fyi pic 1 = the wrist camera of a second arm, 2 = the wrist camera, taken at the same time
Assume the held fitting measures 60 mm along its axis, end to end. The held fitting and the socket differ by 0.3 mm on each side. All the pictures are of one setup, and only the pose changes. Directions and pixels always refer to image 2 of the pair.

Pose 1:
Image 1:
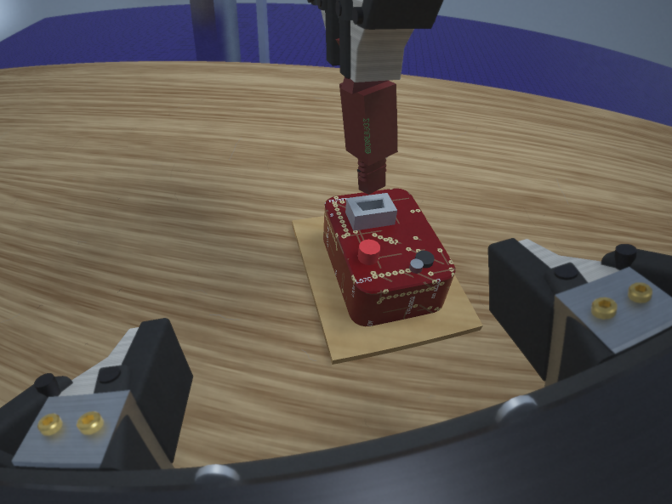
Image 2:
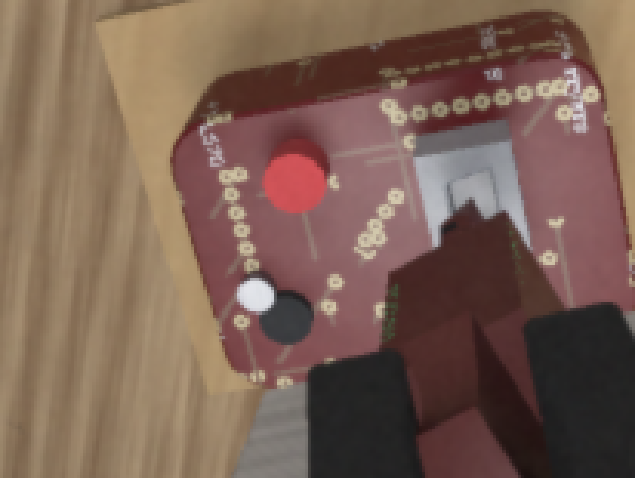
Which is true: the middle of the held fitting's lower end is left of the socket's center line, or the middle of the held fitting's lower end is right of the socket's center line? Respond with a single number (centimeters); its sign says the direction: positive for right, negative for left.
0.00

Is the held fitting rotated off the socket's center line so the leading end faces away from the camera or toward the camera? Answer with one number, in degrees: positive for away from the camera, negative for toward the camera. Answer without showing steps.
7

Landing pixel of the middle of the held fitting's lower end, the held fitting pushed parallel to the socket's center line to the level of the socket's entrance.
(475, 215)

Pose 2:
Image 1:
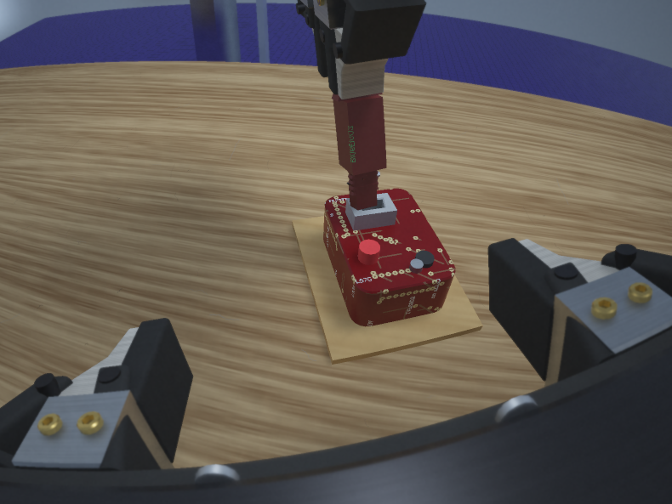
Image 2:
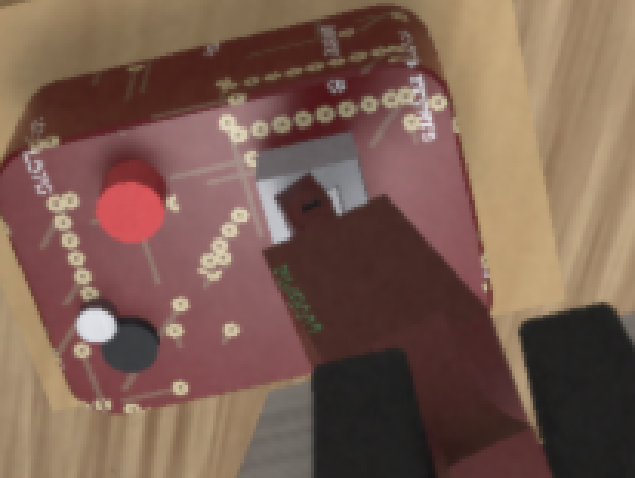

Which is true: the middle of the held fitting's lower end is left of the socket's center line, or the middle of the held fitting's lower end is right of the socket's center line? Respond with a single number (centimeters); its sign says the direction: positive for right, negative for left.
-0.20

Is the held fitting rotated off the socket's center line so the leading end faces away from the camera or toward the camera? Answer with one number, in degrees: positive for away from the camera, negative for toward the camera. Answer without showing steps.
6

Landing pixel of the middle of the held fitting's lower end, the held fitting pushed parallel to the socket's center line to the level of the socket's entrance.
(305, 214)
